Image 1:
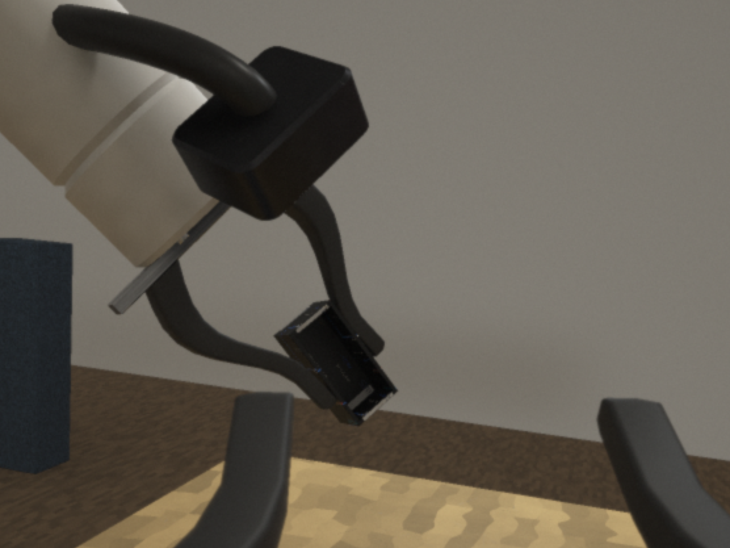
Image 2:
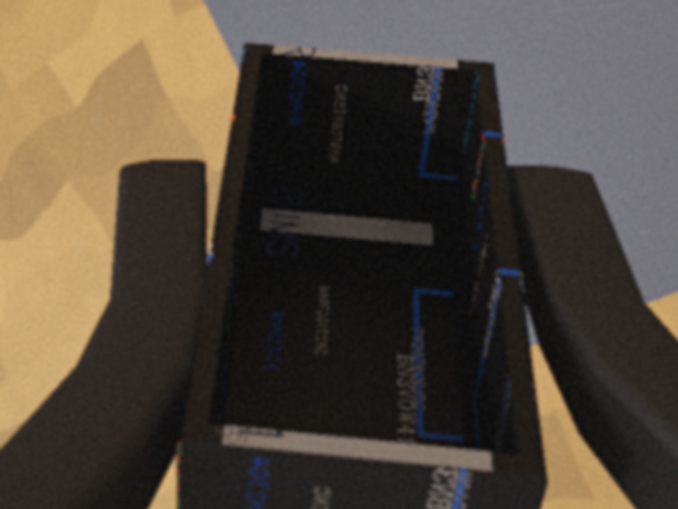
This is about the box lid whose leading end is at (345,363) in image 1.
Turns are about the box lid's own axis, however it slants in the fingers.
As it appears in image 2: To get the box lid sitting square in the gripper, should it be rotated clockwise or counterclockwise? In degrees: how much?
7 degrees counterclockwise
